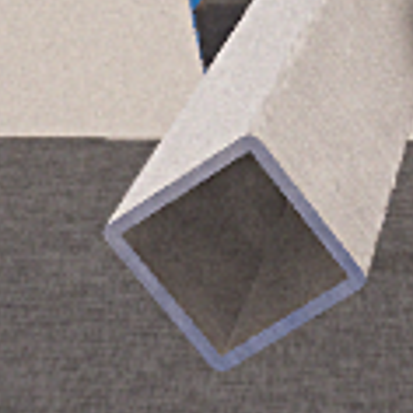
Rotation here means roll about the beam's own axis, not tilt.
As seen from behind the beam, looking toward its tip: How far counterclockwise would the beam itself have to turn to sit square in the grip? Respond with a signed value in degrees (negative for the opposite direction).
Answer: 27.8
